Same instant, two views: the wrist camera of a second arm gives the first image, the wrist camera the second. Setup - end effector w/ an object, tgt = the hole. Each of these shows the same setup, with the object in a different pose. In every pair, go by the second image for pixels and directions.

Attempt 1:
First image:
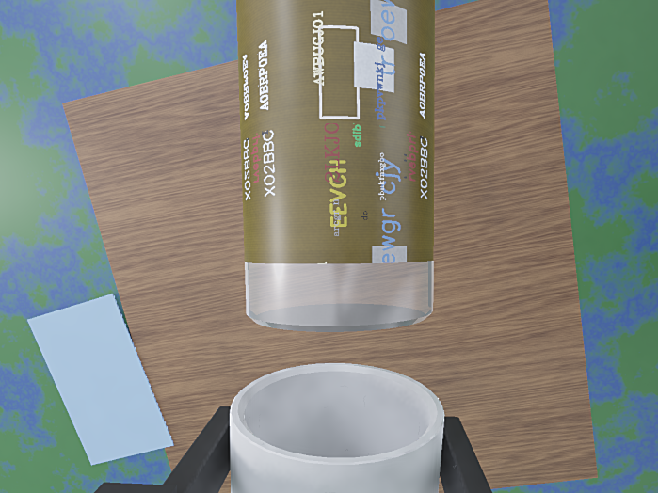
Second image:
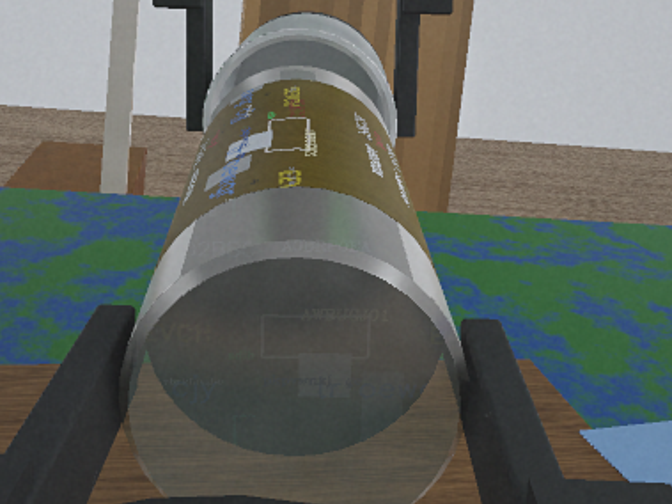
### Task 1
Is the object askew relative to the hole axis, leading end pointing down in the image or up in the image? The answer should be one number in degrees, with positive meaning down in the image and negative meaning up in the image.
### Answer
-5
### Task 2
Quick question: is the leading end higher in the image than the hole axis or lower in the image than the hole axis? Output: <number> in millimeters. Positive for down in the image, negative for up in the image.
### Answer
2.7
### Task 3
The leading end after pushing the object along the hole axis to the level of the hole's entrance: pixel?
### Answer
[300, 132]
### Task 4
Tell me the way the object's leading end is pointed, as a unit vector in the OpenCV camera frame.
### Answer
[-0.01, -0.23, 0.97]
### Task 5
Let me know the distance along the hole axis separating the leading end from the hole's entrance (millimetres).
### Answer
29.4

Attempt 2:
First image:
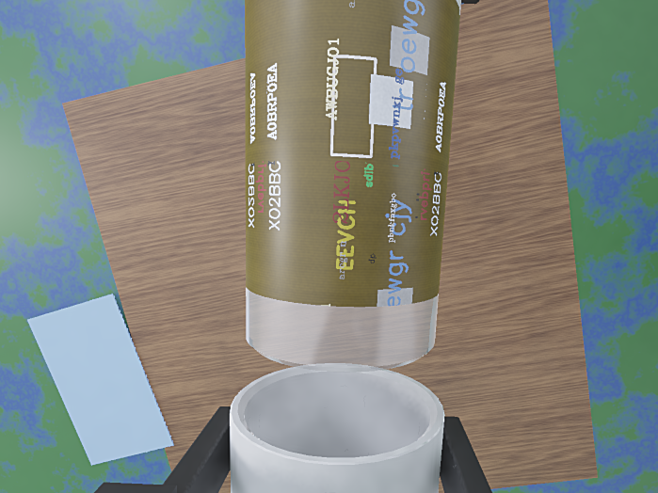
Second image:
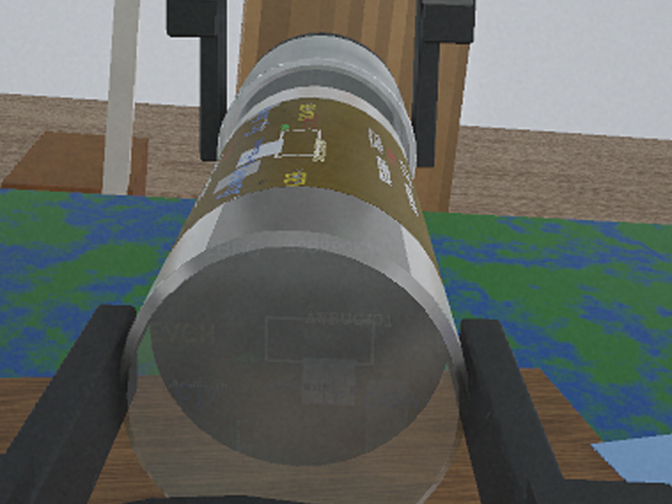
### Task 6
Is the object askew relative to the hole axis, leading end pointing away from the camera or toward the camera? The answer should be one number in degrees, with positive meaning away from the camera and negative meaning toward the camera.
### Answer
0
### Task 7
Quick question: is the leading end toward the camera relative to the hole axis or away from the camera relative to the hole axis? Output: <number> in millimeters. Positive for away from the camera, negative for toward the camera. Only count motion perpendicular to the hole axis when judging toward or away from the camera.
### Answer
0.0
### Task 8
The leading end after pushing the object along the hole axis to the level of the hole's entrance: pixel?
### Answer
[316, 156]
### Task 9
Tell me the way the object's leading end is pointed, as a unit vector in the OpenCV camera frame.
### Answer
[0.04, -0.16, 0.99]
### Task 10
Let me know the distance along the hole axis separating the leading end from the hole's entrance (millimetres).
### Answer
21.8

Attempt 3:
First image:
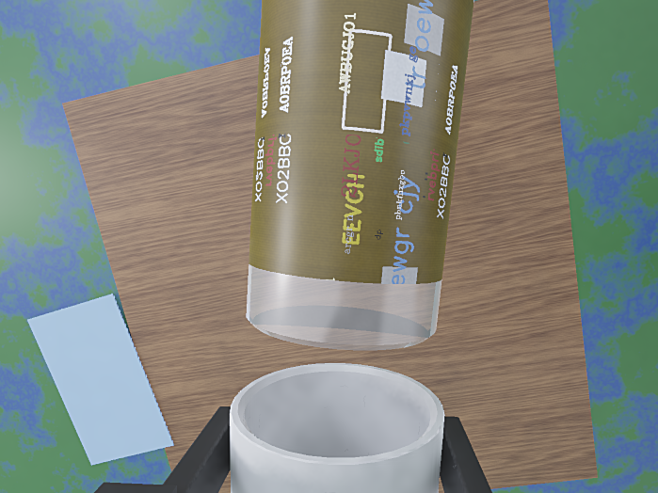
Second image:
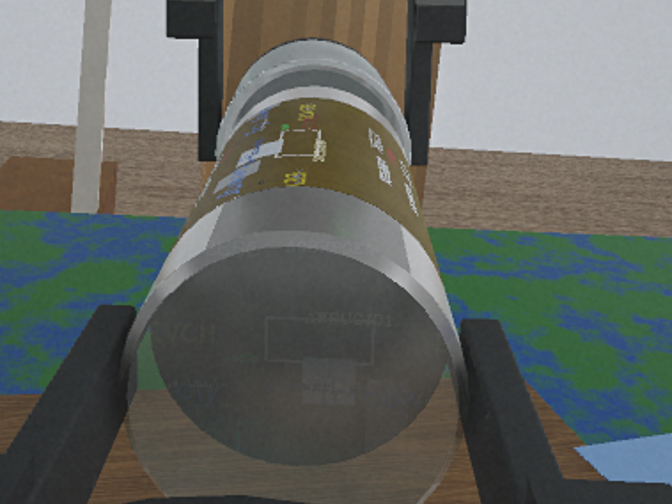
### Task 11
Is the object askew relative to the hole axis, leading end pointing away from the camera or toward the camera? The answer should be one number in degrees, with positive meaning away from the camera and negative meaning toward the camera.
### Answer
-2
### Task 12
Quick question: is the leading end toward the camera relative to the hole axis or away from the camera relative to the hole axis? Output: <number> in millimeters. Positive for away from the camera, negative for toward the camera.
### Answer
-0.3
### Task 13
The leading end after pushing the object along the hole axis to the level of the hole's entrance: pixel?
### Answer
[313, 154]
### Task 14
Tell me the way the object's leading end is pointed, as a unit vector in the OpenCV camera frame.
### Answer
[0.04, -0.16, 0.99]
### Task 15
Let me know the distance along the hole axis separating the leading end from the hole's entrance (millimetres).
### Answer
27.2

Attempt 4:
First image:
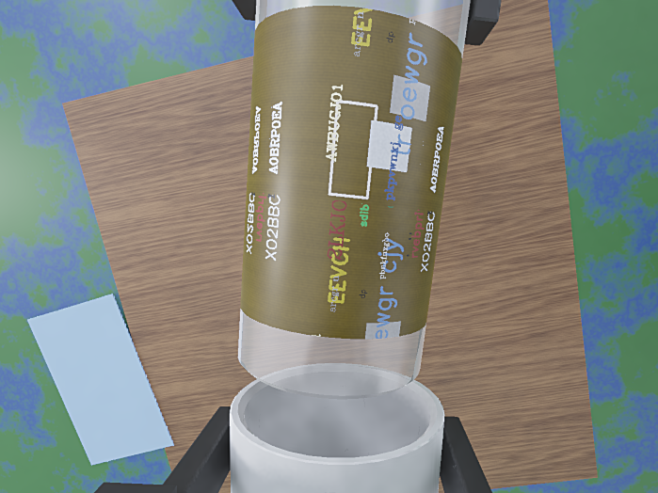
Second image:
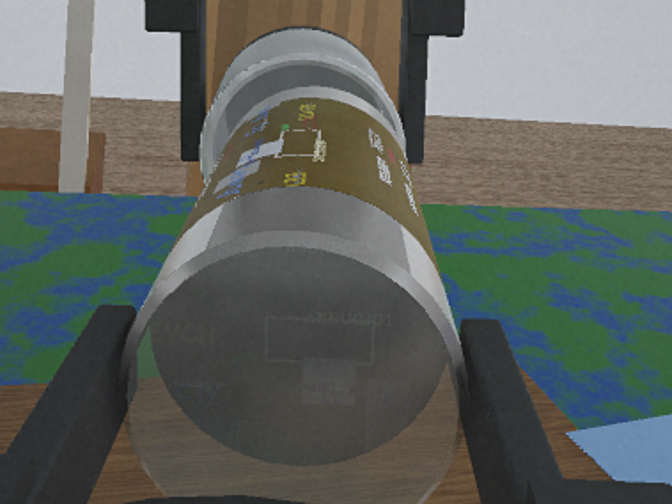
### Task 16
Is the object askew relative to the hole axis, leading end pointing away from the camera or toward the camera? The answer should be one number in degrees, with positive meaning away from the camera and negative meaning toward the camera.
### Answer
1
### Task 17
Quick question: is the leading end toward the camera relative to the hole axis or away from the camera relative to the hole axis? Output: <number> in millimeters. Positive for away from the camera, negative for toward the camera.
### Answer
3.4
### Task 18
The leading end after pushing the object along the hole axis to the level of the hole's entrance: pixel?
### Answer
[313, 163]
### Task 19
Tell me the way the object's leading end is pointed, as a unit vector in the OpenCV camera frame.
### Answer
[0.04, -0.16, 0.99]
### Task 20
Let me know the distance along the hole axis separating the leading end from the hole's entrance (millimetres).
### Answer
13.0

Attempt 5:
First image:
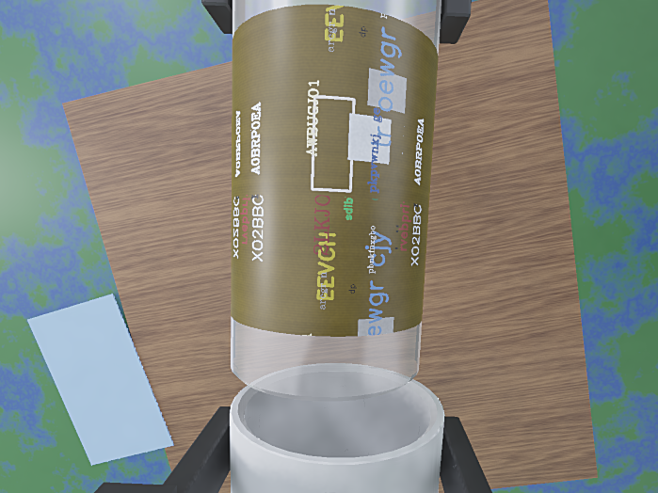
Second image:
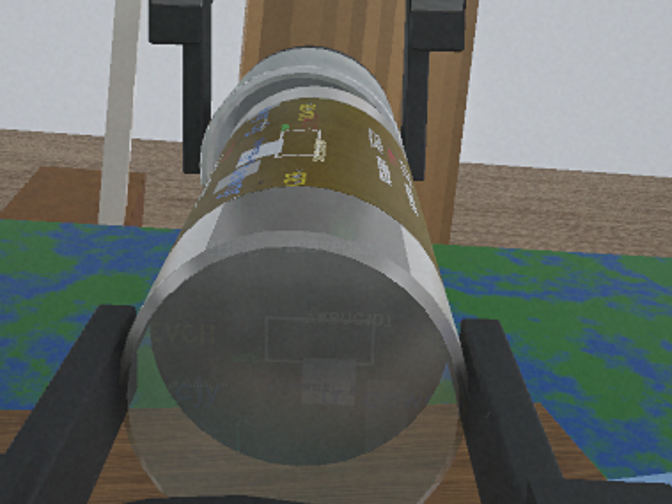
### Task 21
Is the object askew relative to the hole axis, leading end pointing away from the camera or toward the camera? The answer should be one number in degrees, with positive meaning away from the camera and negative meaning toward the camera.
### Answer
-3
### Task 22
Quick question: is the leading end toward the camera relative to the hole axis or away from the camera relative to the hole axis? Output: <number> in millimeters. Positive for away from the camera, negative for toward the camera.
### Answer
-1.3
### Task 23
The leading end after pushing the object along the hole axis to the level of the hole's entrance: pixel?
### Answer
[315, 166]
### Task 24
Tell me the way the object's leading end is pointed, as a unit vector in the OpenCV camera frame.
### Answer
[0.04, -0.16, 0.99]
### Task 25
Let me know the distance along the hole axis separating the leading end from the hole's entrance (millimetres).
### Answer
12.3
